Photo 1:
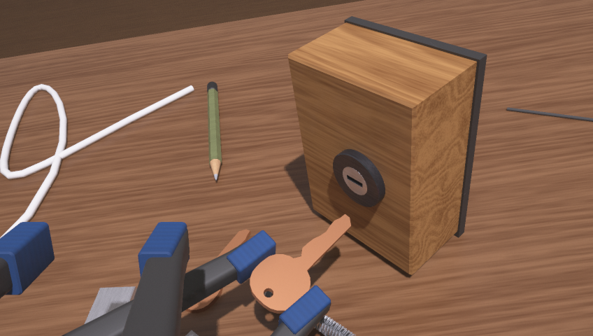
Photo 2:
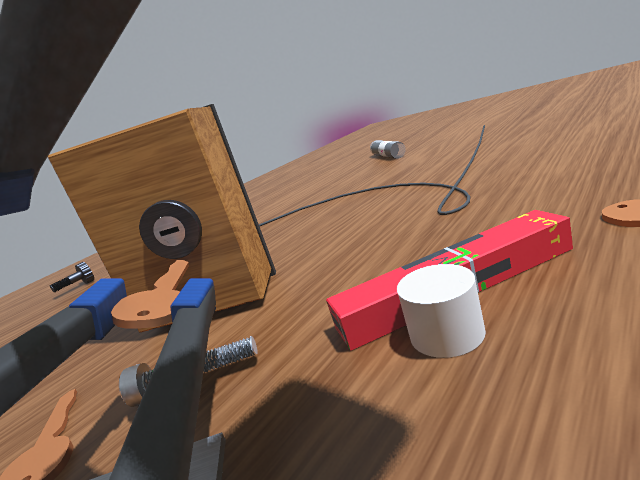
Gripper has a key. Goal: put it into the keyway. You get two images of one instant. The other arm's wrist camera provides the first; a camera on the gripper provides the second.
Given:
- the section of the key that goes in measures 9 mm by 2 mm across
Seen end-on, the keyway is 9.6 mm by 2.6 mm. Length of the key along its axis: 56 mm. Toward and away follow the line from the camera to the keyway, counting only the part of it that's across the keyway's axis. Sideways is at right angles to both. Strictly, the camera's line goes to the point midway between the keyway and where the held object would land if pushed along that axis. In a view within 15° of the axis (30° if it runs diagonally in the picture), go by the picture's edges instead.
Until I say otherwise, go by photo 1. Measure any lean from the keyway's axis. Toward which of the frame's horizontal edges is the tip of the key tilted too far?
Toward the top edge

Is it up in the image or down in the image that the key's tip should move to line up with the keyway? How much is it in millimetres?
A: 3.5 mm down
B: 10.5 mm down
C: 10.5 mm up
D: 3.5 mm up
C

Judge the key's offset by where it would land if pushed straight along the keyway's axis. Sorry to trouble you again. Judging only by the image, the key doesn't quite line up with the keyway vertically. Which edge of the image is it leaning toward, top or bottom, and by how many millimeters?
Bottom, 10.5 mm

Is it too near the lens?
No

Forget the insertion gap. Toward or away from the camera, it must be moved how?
Toward the camera

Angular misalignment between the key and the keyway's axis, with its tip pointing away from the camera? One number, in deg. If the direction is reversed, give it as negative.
4

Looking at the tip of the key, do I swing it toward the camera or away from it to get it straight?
Toward

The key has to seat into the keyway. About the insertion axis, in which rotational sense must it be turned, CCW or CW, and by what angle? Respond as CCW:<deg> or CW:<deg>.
CCW:17

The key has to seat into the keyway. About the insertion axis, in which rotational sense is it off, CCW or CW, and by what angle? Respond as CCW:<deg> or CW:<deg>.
CW:17
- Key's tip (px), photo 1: [346, 216]
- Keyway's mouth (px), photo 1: [354, 181]
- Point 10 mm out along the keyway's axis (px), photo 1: [339, 192]
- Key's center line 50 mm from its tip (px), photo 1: [271, 291]
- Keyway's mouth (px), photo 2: [169, 231]
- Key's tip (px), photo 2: [180, 262]
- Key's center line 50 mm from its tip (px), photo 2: [145, 314]
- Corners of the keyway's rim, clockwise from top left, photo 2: [158, 231], [177, 226], [179, 231], [161, 236]
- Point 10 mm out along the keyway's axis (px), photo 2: [161, 238]
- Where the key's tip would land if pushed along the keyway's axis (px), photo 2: [186, 253]
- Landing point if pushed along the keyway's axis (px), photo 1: [361, 204]
